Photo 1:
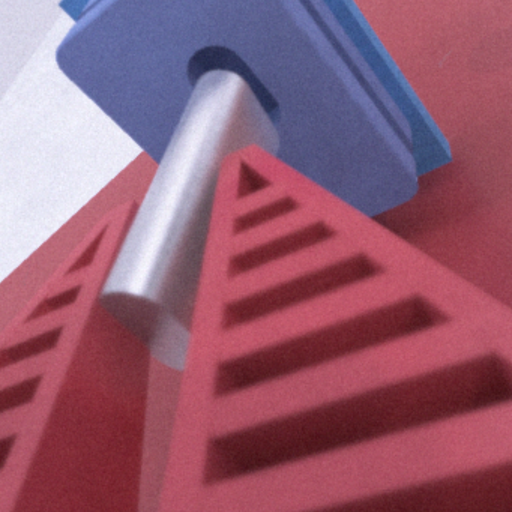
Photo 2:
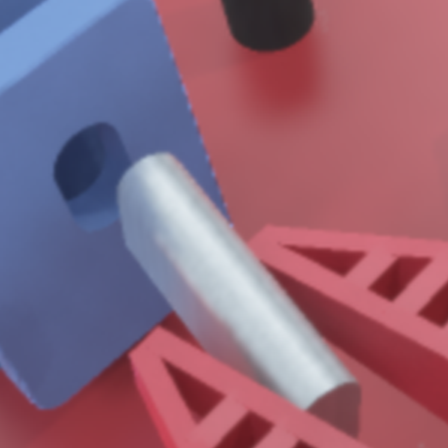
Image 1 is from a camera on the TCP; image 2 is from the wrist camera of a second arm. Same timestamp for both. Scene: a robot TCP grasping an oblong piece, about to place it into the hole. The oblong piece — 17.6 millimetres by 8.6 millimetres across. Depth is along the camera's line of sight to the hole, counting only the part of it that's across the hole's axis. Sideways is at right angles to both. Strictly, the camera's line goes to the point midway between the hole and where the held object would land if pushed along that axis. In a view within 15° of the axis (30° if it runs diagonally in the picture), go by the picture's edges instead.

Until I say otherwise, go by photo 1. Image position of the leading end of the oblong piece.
[239, 116]
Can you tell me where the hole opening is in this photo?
[234, 93]
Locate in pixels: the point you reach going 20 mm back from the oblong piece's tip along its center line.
[203, 212]
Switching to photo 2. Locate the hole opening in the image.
[97, 178]
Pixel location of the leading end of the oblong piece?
[151, 204]
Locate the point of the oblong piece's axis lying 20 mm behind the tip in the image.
[238, 314]
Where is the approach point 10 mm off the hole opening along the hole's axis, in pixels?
[147, 222]
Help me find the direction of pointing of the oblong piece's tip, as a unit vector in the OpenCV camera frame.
[-0.59, -0.66, 0.46]
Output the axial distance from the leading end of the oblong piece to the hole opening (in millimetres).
8.3
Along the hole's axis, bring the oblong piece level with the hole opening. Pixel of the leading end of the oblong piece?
[110, 168]
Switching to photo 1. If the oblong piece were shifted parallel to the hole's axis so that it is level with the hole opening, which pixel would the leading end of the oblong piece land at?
[245, 87]
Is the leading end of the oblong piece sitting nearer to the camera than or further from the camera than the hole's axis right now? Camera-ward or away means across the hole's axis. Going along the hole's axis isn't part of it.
nearer
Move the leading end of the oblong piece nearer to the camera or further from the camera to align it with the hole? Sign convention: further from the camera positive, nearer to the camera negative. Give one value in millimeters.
1.6
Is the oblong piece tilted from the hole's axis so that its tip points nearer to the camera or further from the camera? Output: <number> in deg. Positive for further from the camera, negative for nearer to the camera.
-7
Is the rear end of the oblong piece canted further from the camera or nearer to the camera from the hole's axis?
further
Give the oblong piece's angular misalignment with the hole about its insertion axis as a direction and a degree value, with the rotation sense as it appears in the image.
clockwise 9 deg
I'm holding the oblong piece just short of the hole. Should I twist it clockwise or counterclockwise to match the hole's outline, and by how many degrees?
Counterclockwise, 9 degrees.
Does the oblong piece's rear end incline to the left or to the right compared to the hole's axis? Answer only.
left
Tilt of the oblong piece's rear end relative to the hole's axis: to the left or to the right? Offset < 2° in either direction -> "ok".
left
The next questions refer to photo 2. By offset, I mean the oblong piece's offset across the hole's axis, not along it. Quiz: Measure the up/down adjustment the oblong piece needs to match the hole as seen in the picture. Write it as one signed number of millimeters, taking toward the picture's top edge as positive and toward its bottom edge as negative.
-2.1 mm
